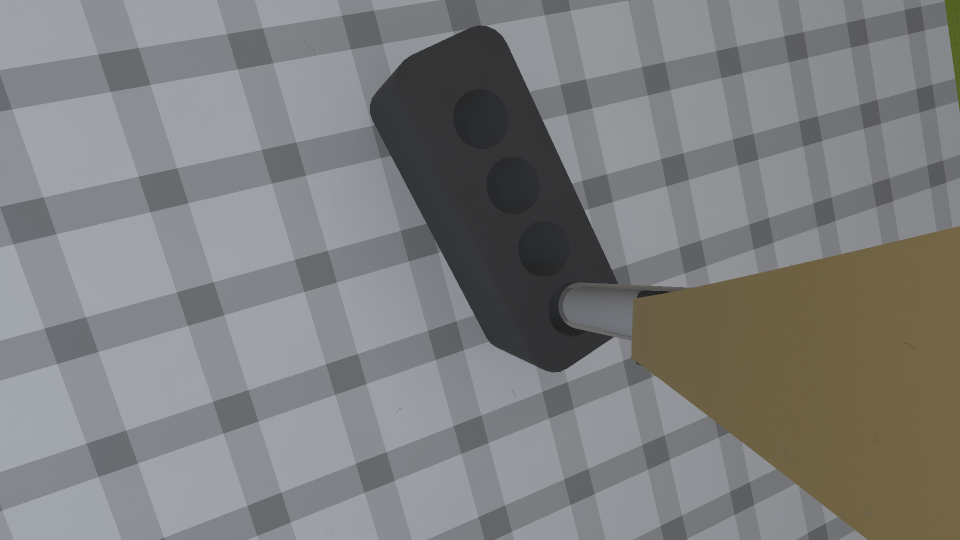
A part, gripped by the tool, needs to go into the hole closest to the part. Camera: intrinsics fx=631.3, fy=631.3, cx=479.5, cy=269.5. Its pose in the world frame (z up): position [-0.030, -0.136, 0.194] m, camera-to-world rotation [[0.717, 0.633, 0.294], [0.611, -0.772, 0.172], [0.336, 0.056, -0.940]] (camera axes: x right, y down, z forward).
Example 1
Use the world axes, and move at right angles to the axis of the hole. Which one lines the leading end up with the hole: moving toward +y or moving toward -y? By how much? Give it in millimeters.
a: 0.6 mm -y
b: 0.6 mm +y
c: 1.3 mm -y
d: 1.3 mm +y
b
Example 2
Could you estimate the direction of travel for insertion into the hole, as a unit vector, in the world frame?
[0.00, 0.00, -1.00]
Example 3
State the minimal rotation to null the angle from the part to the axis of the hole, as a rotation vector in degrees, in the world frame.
[0, 6, 0]
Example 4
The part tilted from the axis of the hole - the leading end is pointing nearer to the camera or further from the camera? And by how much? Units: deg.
5 degrees further
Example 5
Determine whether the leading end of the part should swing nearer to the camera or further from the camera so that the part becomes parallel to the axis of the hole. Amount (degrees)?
5 degrees nearer
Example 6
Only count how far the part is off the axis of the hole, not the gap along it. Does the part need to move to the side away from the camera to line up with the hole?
Yes
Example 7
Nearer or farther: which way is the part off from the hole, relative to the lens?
Nearer
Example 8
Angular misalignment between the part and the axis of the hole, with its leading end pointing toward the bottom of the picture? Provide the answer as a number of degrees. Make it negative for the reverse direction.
+2
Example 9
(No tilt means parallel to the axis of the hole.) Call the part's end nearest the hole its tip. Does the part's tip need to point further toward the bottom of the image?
No
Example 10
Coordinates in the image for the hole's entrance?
(573, 309)
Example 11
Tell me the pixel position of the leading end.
(578, 305)
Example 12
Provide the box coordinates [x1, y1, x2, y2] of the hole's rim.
[548, 281, 597, 336]
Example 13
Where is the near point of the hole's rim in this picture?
(549, 303)
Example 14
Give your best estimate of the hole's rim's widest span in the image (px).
55
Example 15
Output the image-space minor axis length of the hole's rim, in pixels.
49
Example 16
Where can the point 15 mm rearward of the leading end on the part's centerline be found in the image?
(604, 308)
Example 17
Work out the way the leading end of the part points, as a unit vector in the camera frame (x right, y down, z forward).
[-0.26, 0.00, 0.97]
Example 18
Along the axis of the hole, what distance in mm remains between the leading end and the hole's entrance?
9.6 mm
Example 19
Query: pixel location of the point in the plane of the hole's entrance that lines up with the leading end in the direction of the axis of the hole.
(561, 301)
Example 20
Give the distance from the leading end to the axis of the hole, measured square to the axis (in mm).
4.3
